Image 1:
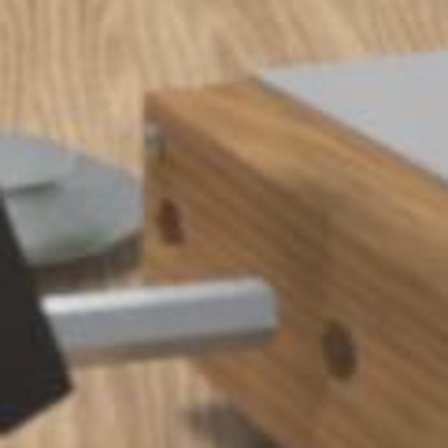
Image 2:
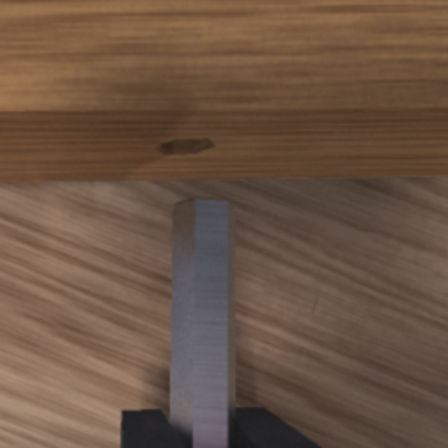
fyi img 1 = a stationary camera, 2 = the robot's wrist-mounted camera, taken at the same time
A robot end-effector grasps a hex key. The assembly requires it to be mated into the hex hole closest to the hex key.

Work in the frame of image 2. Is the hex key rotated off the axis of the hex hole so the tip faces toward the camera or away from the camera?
away
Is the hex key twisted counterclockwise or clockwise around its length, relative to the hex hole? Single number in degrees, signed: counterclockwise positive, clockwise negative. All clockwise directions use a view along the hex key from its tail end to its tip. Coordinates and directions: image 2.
1
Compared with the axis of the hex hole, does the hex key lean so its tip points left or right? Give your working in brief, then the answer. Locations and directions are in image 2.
Tip at (204, 203)
20 mm back along its center line: (202, 355)
If it were straight, that would be at (213, 356)
The difference has a component of 10.9 px left
At about 8.14 px/mm, that's 10.9 / 8.14 = 1.3 mm
Its tail end leans asin(1.3 / 20) = 4° that way, so its tip points right
Final answer: right
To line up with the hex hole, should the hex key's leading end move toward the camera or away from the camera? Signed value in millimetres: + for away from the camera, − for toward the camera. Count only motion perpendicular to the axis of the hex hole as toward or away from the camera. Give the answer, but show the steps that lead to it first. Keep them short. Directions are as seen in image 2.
Image 2: tip at (204, 203), hex hole at (184, 146)
Image 1: tip at (268, 312), hex hole at (338, 351)
Let g be the gap along the axis, d the offset away from image 2's camera, and s the offset to the right in image 2
s ≈ 2.1 mm
In image 2 it looks 7.7 mm out along the axis: 0.96 g + 0.28 d = 7.7
In image 1 it looks -6.1 mm across the axis (down is positive): 0.98 d + 0.21 s = -6.1
Solving: g = 10.0 mm, d = -6.7 mm
Final answer: 6.7
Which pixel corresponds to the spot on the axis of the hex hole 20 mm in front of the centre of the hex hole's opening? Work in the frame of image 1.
(188, 382)
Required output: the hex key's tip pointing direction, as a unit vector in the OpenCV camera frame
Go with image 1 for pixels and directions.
[0.90, -0.12, 0.42]
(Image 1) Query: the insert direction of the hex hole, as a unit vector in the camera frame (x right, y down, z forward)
[0.86, -0.19, 0.47]
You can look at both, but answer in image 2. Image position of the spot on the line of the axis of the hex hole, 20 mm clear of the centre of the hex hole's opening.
(193, 286)
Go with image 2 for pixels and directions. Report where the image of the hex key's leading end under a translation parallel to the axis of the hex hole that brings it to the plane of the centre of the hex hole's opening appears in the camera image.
(199, 131)
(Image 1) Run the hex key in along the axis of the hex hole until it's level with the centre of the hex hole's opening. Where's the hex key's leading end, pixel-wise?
(342, 298)
